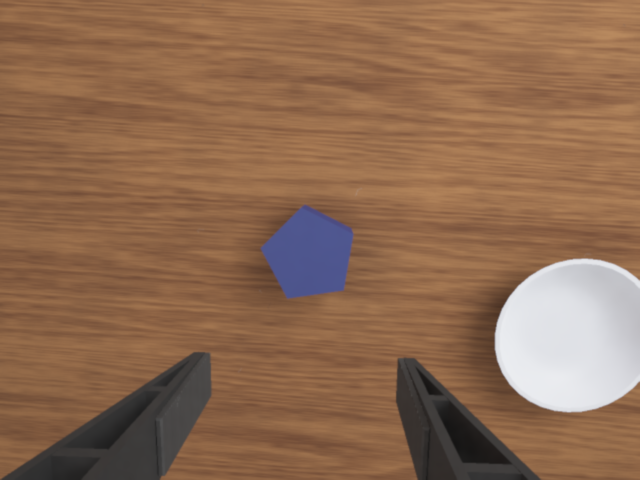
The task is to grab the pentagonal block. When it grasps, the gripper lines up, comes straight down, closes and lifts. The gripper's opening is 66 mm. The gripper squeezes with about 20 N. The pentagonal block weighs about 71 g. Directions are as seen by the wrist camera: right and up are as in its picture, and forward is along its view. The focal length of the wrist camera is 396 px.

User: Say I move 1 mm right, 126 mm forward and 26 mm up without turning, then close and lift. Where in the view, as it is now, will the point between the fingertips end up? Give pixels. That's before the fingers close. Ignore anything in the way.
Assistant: (312, 273)

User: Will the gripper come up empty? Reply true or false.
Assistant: false

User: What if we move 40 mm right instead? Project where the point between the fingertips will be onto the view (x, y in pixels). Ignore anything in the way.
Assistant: (416, 376)

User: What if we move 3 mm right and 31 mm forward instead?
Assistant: (314, 352)
